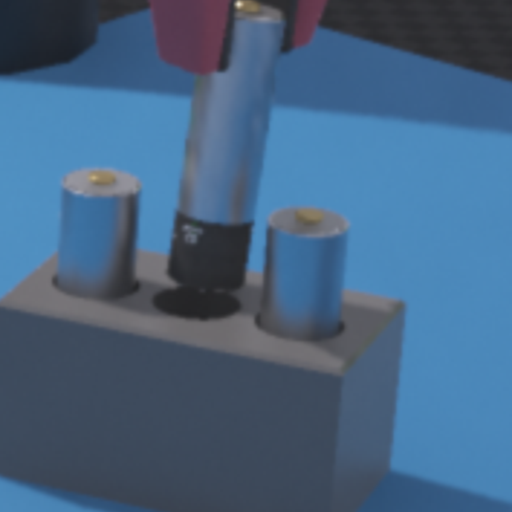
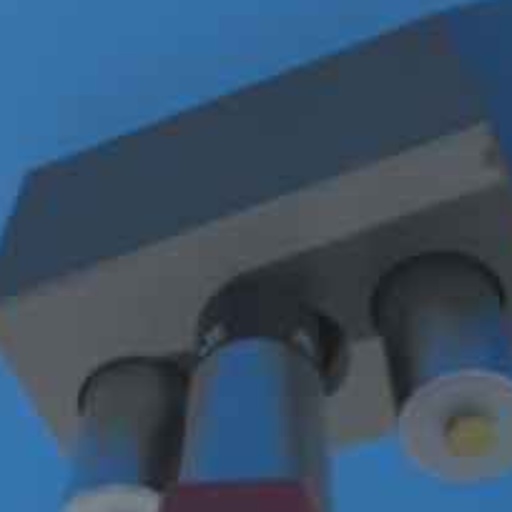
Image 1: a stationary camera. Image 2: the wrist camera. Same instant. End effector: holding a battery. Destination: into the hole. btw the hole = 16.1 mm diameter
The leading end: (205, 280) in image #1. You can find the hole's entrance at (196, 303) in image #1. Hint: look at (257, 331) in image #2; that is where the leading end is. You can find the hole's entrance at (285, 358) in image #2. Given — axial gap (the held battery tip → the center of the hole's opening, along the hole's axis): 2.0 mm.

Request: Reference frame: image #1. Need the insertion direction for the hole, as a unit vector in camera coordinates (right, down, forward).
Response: [-0.04, 0.91, 0.42]
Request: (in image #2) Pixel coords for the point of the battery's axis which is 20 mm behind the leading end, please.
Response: (256, 441)
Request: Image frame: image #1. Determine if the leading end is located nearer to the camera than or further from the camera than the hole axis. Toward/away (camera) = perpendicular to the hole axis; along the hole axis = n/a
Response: further
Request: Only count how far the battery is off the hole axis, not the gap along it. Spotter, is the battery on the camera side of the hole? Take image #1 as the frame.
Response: No
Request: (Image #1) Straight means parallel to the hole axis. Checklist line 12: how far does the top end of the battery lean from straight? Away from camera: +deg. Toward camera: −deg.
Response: 5°
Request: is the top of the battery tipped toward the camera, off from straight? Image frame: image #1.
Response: no
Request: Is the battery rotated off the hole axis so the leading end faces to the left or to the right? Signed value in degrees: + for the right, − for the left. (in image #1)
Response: -4
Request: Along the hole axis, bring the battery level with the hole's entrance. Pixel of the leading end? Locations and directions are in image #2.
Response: (257, 320)
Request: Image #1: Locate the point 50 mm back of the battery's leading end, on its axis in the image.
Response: (245, 9)
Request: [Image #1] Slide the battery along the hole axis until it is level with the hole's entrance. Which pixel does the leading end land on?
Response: (204, 290)
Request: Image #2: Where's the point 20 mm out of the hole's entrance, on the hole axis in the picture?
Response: (290, 487)
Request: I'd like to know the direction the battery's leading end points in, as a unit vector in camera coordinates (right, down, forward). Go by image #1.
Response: [-0.12, 0.93, 0.34]
